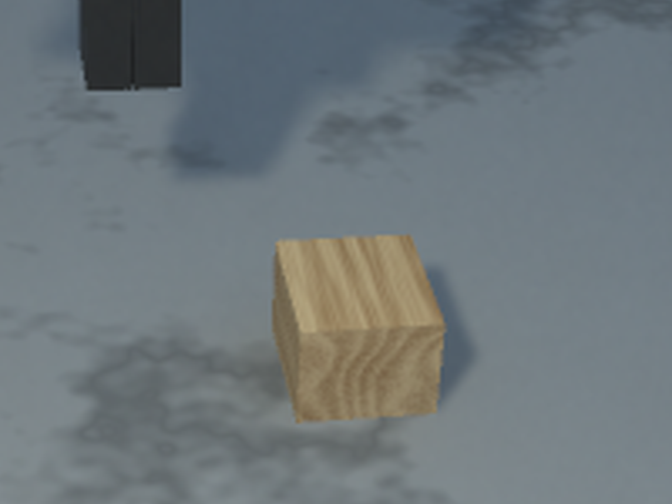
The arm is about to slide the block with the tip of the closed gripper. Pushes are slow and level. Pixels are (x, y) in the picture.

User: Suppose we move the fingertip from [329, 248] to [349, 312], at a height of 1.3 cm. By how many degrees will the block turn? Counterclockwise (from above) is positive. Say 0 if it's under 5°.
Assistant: 0
